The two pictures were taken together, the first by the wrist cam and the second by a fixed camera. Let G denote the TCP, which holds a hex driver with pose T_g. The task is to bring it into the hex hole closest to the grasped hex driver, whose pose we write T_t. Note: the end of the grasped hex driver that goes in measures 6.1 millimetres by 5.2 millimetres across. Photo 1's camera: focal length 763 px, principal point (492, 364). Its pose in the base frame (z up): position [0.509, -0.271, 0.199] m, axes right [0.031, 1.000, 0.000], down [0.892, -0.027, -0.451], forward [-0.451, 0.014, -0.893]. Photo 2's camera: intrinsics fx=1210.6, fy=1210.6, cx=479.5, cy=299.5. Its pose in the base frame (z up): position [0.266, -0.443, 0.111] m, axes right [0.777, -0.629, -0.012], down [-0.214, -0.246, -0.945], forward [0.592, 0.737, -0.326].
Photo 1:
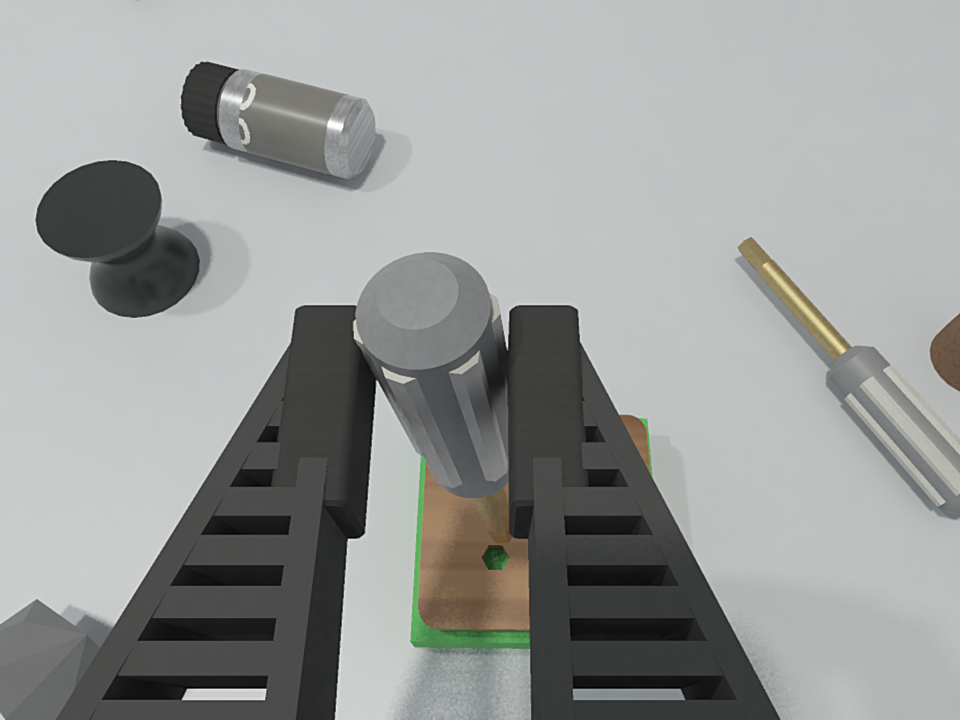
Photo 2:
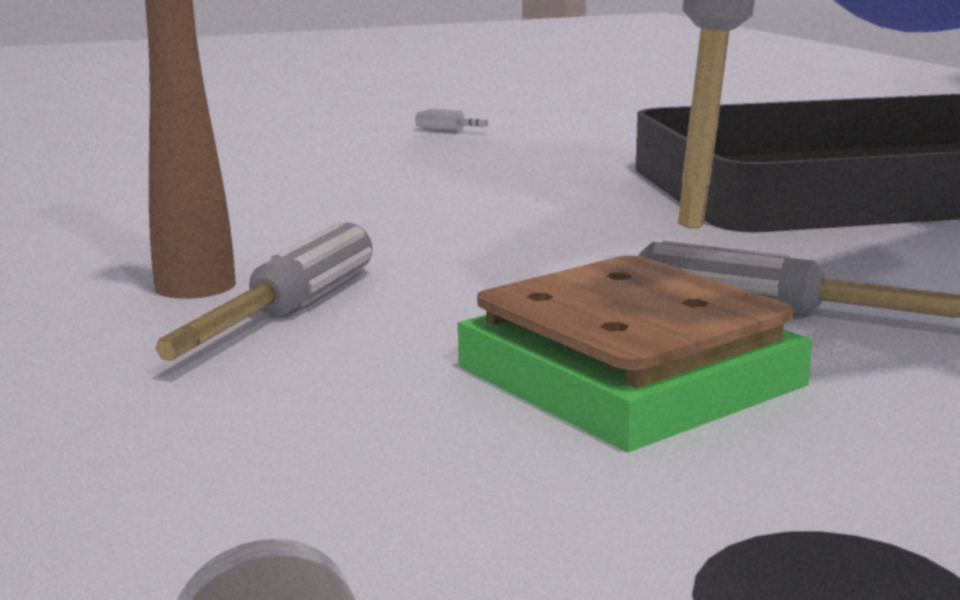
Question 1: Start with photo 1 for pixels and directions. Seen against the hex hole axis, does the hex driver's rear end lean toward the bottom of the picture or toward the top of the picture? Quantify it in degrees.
0°
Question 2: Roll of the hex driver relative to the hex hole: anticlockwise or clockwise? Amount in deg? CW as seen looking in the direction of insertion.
anticlockwise, 1°
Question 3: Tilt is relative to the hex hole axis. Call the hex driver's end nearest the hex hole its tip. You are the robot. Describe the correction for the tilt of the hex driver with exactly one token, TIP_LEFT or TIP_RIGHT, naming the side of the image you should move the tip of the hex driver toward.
TIP_LEFT
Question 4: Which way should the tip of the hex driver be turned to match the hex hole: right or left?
Left
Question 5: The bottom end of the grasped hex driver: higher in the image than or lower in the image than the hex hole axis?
higher
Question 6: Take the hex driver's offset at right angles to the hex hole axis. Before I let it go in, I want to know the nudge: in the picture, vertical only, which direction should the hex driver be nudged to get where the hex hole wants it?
Down
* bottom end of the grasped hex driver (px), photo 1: (501, 531)
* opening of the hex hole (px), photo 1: (495, 557)
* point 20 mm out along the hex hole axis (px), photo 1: (495, 536)
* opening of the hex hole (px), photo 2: (695, 303)
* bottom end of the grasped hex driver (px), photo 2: (690, 224)
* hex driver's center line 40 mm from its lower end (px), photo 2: (712, 47)
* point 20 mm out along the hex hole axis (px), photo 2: (699, 219)
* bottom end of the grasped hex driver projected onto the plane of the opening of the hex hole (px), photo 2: (687, 302)
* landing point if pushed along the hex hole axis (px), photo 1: (501, 551)
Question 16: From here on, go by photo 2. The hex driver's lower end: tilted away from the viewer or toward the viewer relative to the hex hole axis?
away
